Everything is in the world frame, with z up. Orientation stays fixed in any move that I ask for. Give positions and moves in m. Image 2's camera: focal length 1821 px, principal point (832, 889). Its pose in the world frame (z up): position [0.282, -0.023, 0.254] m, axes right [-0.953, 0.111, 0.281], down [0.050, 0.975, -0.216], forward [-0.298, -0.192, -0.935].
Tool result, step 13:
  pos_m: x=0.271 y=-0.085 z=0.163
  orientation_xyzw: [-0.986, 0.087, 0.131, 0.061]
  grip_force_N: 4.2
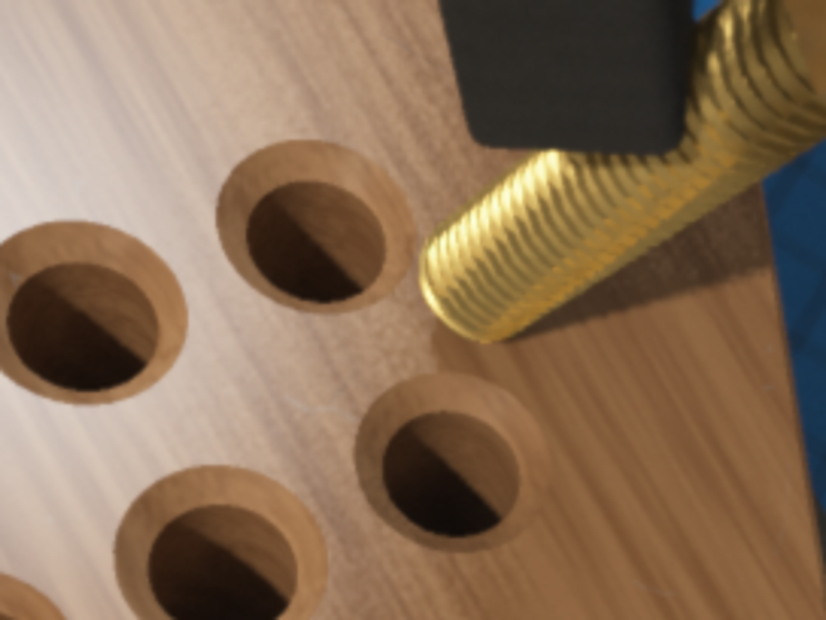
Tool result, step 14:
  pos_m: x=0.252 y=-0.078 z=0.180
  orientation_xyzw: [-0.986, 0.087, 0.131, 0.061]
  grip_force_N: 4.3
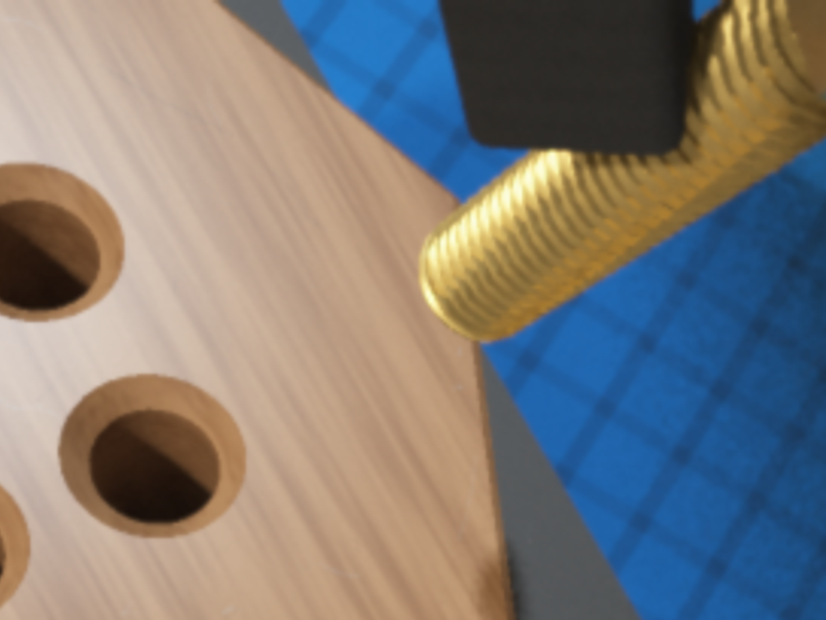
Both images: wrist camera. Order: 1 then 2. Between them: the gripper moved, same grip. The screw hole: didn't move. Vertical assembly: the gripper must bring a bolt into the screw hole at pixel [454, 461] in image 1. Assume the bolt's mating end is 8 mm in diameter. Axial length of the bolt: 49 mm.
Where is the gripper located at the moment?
x=0.252 y=-0.078 z=0.180
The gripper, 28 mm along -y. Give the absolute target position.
x=0.252 y=-0.106 z=0.180
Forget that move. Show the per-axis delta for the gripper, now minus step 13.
x=-0.019 y=0.007 z=0.017
